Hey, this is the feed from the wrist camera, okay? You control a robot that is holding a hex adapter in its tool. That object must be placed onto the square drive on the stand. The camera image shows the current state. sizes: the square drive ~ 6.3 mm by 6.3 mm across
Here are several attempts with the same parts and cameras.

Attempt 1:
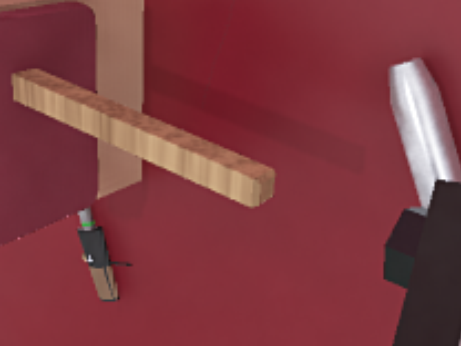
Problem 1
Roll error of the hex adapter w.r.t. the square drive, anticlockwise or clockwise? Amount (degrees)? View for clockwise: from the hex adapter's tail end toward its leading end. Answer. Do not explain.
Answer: anticlockwise, 10.9 degrees
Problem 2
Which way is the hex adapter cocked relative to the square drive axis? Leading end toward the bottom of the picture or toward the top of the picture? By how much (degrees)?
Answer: down, 1.6 degrees
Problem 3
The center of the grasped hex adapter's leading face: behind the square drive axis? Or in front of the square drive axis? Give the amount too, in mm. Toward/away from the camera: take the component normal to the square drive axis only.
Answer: behind, 2.3 mm
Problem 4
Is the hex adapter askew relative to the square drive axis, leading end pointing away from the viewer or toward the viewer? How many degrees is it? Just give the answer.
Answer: away, 1.3 degrees
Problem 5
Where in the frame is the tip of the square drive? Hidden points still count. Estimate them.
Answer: (266, 190)
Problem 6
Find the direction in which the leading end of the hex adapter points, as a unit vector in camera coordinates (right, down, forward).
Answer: [-0.86, -0.32, 0.40]

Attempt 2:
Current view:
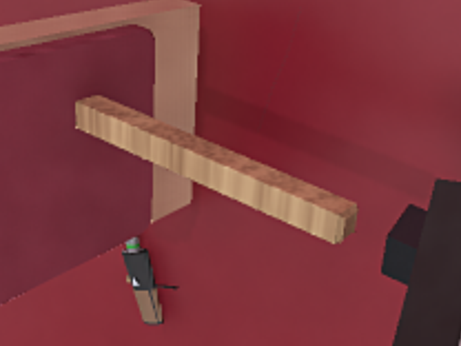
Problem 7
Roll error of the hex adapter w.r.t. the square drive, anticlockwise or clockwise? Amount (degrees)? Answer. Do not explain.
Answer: 0.0 degrees
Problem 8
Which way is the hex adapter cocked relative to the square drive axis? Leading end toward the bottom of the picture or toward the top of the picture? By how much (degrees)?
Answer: up, 0.7 degrees
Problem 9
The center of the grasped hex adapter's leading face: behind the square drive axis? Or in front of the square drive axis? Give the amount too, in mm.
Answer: 0.0 mm
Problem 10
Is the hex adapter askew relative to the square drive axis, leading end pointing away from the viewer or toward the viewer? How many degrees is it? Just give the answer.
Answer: away, 2.3 degrees
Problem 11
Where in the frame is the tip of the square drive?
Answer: (350, 225)
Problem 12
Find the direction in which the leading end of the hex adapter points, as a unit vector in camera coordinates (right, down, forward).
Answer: [-0.84, -0.35, 0.42]

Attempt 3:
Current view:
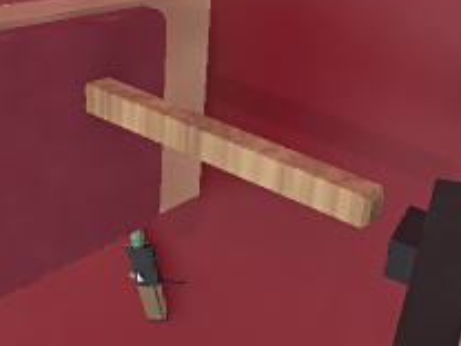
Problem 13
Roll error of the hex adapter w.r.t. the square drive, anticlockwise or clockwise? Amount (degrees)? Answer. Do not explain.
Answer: anticlockwise, 0.8 degrees
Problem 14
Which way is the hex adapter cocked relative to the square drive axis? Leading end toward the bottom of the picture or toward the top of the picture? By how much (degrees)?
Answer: down, 1.5 degrees
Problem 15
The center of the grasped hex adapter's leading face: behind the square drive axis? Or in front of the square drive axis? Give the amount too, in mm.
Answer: behind, 3.6 mm
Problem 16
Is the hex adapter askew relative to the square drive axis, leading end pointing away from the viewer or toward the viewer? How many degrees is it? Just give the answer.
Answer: toward, 2.2 degrees
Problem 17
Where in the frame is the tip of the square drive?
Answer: (376, 208)
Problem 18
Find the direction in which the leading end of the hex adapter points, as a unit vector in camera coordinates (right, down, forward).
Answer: [-0.89, -0.32, 0.33]

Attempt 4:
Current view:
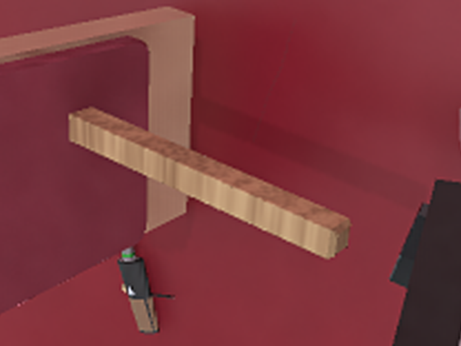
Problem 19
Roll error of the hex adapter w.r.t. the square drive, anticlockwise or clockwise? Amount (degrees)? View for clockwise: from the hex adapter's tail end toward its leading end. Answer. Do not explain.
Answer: anticlockwise, 17.1 degrees
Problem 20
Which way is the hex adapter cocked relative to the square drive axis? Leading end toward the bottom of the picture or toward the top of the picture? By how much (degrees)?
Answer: 0.0 degrees
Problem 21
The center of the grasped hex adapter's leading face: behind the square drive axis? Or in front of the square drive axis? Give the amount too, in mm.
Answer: in front, 2.2 mm
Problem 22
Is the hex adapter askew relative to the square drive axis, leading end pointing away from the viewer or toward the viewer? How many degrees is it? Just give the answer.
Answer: toward, 19.8 degrees
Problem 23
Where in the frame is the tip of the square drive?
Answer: (342, 240)
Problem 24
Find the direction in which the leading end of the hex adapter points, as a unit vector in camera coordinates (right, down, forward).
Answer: [-0.92, -0.40, 0.05]

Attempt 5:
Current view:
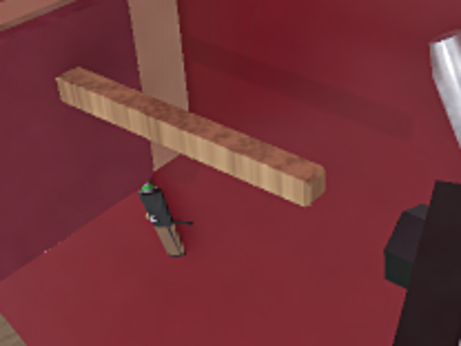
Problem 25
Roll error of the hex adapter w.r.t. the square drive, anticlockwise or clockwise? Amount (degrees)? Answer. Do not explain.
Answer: anticlockwise, 7.6 degrees
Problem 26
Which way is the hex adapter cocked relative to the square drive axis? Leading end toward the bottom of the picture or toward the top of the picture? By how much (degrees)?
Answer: 0.0 degrees
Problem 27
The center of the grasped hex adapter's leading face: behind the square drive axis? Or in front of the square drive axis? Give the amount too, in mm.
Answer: in front, 2.8 mm
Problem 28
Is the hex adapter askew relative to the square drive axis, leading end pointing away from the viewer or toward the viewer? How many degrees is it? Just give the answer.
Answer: 0.0 degrees
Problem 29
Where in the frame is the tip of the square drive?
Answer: (318, 188)
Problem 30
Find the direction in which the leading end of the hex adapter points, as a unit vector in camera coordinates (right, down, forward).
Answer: [-0.86, -0.35, 0.38]

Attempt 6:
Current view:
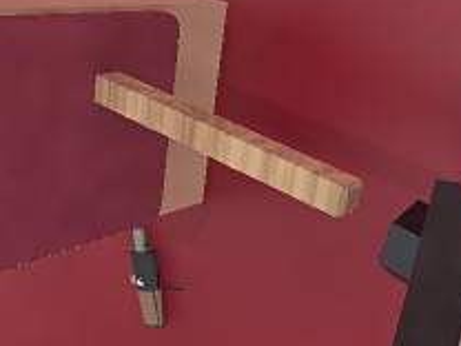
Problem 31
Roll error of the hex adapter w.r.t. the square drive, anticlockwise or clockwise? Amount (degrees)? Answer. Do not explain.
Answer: clockwise, 9.0 degrees
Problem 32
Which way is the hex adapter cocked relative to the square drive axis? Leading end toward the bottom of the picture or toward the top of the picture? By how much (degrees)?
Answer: up, 3.1 degrees
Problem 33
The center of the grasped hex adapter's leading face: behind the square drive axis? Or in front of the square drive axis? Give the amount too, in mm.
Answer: behind, 2.1 mm
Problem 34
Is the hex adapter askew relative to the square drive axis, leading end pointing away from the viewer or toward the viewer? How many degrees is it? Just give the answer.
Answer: toward, 0.8 degrees
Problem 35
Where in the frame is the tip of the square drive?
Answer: (353, 200)
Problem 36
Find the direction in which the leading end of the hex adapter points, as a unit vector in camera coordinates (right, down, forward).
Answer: [-0.80, -0.41, 0.43]

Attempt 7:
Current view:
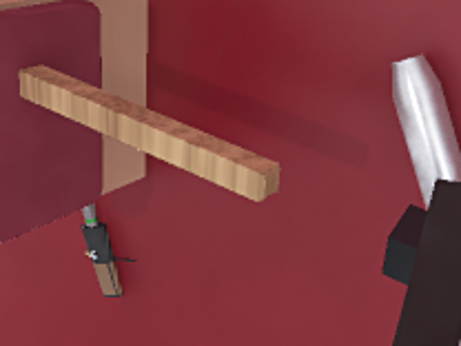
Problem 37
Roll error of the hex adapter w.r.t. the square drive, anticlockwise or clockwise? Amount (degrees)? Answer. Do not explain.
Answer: 0.0 degrees
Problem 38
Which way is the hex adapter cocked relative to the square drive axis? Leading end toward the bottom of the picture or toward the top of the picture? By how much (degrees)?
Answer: 0.0 degrees
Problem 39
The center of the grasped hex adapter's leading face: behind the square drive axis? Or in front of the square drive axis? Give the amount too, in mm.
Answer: 0.0 mm
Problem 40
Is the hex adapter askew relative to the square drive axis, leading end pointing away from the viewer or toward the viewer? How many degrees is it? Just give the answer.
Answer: 0.0 degrees
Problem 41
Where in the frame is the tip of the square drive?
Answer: (272, 184)
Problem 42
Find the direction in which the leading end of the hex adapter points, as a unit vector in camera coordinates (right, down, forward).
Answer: [-0.86, -0.35, 0.38]

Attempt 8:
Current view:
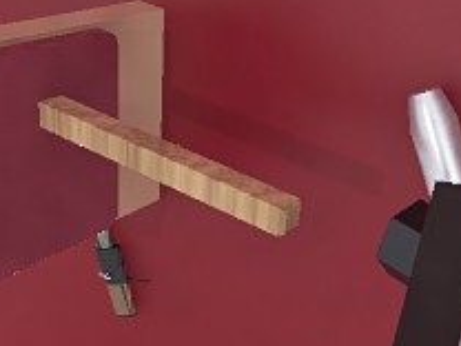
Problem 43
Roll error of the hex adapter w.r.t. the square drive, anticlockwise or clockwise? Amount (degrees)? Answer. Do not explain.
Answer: clockwise, 19.3 degrees
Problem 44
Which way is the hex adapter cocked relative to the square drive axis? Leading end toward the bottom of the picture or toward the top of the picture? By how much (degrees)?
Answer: up, 6.7 degrees
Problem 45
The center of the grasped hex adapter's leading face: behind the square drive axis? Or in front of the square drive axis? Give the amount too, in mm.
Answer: in front, 3.2 mm
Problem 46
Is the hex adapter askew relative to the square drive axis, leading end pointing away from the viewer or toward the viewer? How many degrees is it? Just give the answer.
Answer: away, 8.7 degrees
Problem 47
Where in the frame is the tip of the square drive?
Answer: (292, 219)
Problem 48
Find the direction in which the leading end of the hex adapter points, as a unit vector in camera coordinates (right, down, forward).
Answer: [-0.75, -0.41, 0.52]
